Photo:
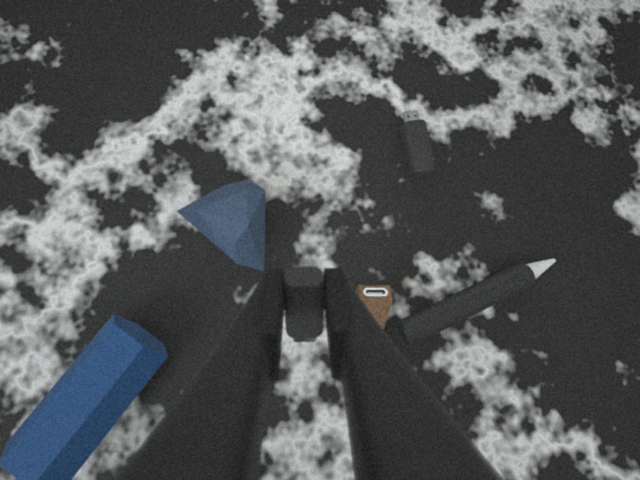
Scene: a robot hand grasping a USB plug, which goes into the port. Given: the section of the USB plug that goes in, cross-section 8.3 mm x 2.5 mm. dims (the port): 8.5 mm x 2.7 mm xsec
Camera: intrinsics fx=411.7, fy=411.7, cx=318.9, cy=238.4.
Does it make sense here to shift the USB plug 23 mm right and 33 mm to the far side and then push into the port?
No. Swing the USB plug's rear end 2° right, pivoting on its tip. Then make that move, and slide it straight in.
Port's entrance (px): (375, 292)
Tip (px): (304, 339)
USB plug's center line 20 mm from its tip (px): (304, 305)
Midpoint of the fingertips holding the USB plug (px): (304, 288)
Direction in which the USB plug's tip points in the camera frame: [-0.02, 0.70, 0.71]
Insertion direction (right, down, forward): [-0.06, 0.70, 0.71]
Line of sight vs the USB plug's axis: 31°
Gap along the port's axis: 9 mm
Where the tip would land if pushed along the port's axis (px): (303, 351)
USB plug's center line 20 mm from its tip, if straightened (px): (306, 306)
